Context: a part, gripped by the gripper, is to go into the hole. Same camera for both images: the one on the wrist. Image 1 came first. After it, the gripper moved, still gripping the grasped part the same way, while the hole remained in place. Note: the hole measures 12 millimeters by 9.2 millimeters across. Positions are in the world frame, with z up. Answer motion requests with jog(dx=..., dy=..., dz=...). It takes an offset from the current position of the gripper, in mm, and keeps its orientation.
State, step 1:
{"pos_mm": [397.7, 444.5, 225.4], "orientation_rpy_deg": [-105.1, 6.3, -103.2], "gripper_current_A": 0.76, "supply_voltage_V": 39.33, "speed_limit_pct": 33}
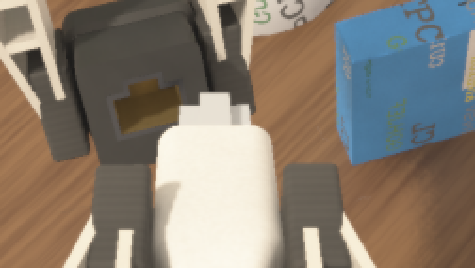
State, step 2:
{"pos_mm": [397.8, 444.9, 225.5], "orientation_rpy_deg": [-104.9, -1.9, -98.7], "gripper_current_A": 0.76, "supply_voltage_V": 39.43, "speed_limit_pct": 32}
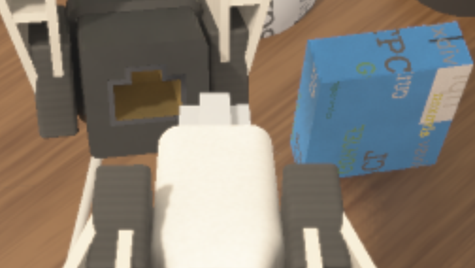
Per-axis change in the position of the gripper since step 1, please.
[0.1, 0.4, 0.1]

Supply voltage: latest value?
39.43 V

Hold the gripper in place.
jog(dx=0.0, dy=0.0, dz=0.0)
